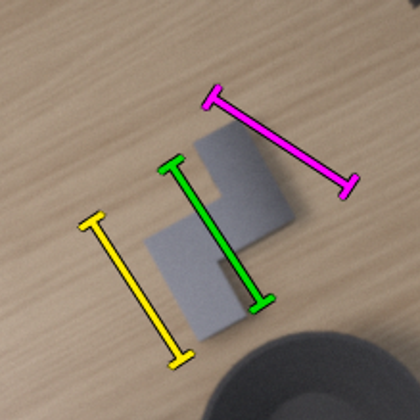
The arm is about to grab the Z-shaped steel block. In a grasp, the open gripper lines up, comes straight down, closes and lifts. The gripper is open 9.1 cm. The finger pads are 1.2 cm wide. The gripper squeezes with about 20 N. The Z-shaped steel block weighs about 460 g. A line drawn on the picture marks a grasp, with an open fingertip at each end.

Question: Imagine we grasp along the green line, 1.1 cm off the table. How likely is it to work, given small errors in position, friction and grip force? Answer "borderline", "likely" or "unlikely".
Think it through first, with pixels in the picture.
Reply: Open fingertips: (171, 164) and (262, 304)
Way in: clear.
The fingers overlap it by 0.3 cm from their tips.
Width at the pads: 2.9 cm
Once gripped, the pads press on it head-on.
Weight: about 460 g
Center of mass: (220, 231), 0.3 cm horizontally from the middle of where it's gripped
The pads can hold that.
Answer: likely
